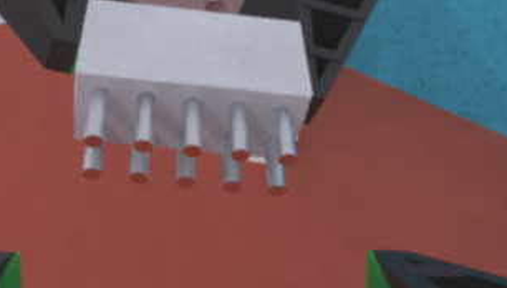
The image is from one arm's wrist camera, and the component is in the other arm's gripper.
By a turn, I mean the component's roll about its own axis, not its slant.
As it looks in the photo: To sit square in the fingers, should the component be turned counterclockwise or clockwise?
Clockwise
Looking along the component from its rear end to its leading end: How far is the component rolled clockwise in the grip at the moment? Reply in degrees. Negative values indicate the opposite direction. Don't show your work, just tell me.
+12
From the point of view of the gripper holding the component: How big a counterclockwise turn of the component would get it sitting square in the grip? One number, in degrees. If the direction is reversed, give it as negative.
+12
